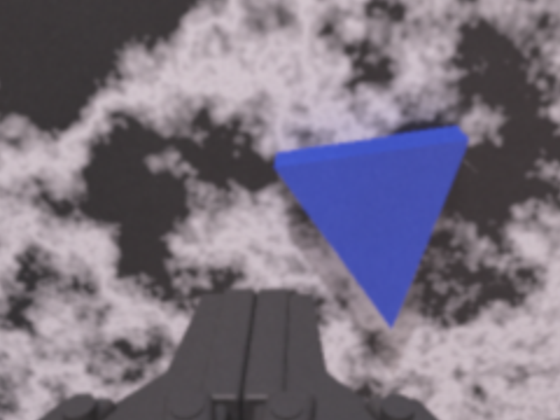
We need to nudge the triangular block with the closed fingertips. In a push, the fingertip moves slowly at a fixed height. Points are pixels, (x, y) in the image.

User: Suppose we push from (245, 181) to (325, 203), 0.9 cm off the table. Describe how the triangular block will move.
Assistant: It slides, and turns clockwise by about 25° (seen from above).
